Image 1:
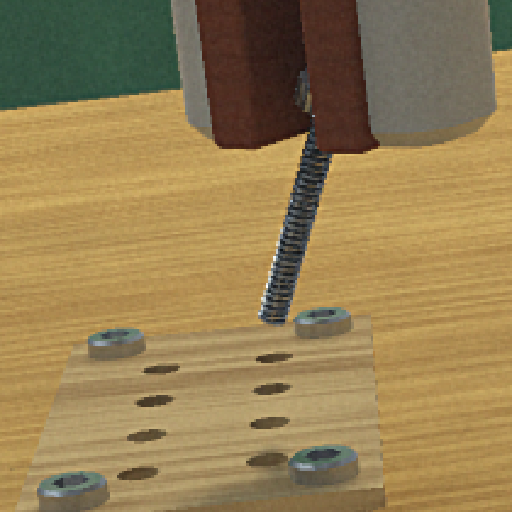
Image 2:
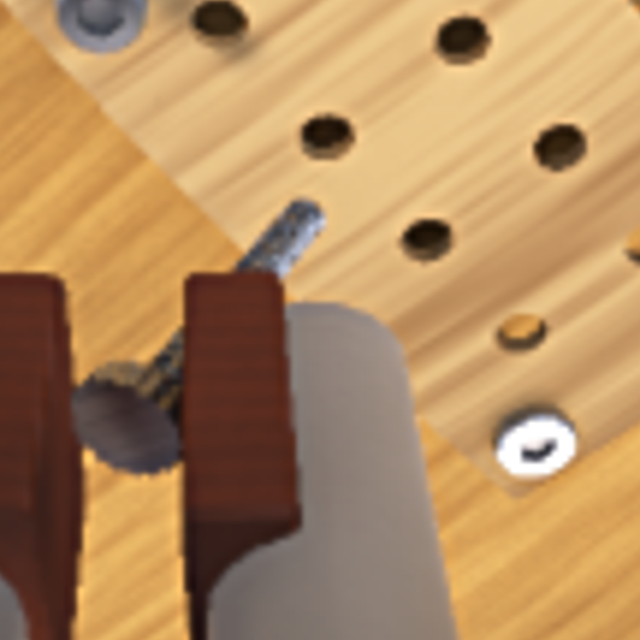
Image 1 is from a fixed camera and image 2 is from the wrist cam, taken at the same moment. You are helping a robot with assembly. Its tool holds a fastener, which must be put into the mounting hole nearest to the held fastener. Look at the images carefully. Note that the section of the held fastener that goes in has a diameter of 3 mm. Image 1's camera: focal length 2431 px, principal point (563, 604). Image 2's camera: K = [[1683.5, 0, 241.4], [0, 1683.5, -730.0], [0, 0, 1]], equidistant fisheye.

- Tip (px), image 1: (271, 319)
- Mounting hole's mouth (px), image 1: (269, 422)
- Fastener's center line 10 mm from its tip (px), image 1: (295, 233)
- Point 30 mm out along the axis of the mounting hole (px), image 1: (231, 129)
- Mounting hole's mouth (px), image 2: (326, 137)
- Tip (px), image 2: (307, 214)
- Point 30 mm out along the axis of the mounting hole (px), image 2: (360, 374)
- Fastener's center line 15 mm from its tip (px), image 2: (210, 329)
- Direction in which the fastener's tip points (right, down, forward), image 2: [0.42, -0.01, 0.91]
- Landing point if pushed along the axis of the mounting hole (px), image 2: (298, 138)
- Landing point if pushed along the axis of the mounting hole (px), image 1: (285, 424)
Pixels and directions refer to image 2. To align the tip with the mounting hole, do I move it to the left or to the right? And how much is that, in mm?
2.0 mm right
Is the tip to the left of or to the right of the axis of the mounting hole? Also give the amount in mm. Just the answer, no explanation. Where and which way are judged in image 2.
2.0 mm left
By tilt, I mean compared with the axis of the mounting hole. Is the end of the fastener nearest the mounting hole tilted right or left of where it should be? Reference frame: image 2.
right
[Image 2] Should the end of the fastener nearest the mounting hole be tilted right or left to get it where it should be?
left
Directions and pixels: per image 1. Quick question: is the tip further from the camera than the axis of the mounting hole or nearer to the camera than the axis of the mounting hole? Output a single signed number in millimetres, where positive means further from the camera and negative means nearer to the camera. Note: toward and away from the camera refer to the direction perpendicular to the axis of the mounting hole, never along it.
-1.3
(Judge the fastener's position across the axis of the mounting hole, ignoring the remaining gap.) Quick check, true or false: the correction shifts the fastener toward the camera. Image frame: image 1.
False
